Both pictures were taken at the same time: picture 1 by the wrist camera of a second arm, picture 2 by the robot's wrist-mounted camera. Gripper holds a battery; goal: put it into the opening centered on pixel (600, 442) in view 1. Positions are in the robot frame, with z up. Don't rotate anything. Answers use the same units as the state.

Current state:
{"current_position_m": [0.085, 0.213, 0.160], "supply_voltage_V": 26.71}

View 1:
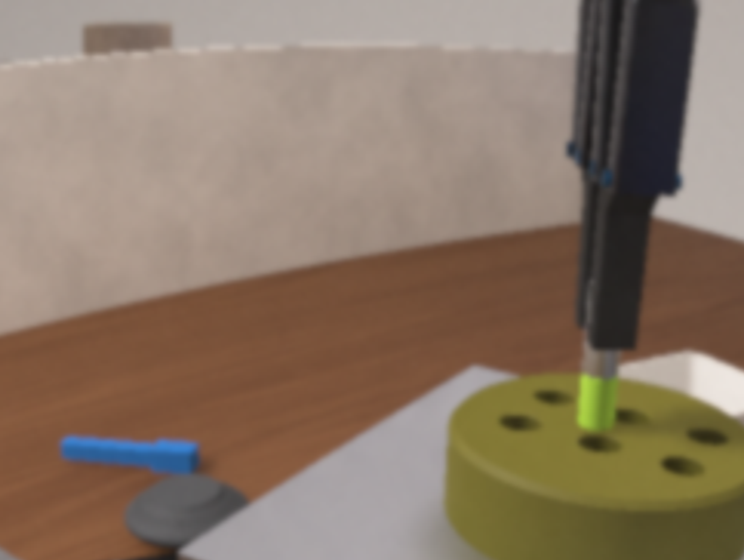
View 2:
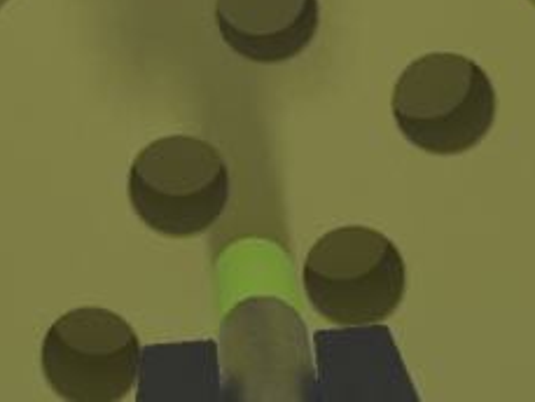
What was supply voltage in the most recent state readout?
26.71 V
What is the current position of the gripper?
[0.085, 0.213, 0.160]
